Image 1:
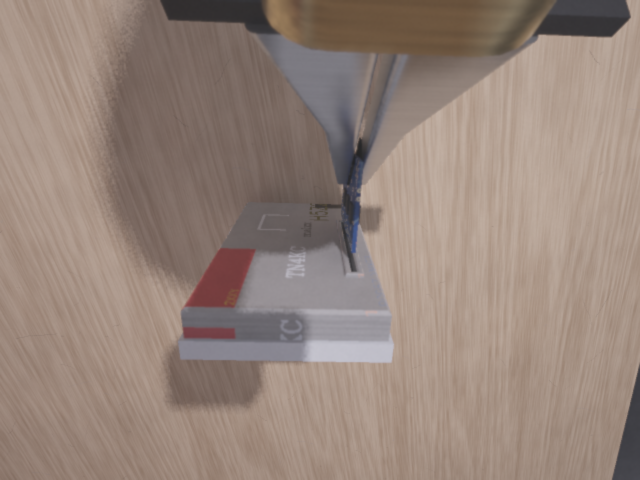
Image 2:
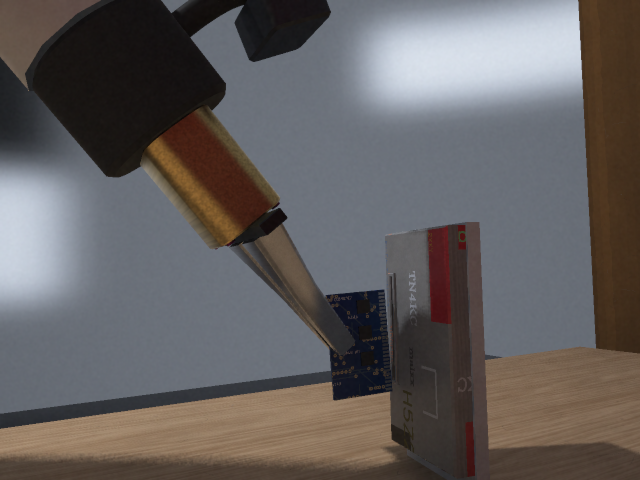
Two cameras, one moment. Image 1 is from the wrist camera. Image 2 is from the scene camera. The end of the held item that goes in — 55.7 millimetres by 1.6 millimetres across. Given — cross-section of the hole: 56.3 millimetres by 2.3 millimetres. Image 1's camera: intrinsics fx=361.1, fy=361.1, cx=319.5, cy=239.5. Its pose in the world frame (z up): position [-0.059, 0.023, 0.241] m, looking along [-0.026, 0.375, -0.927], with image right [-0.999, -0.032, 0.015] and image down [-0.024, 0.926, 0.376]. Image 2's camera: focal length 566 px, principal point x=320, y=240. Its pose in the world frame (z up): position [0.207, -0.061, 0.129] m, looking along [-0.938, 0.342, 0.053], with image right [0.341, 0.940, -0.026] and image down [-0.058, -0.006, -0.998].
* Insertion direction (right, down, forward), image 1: [-0.03, 0.93, 0.38]
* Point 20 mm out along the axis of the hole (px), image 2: x=358, y=330
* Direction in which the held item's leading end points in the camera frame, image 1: [-0.05, 0.94, 0.33]
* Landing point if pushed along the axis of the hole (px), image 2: x=392, y=339
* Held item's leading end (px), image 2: x=387, y=340
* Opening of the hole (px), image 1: x=347, y=241

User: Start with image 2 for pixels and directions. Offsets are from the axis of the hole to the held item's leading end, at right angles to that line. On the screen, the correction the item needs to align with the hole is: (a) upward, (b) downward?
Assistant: (a) upward

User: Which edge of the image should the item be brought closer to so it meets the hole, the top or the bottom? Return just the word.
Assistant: top

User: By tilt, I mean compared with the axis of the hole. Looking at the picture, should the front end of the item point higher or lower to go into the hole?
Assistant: lower

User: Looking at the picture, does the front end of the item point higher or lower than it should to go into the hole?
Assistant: higher
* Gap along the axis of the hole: 2.7 mm
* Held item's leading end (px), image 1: x=347, y=230
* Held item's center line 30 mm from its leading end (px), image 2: x=337, y=346

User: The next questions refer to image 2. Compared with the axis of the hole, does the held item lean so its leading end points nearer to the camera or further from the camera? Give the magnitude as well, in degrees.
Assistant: Nearer, 1 deg
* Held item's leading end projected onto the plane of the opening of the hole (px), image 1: x=346, y=236
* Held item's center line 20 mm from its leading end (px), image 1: x=350, y=186
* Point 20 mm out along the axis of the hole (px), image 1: x=350, y=197
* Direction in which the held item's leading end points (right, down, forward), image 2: [0.94, -0.06, 0.33]
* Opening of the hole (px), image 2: x=392, y=328

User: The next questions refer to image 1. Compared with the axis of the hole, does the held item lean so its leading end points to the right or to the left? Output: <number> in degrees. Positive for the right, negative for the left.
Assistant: -1
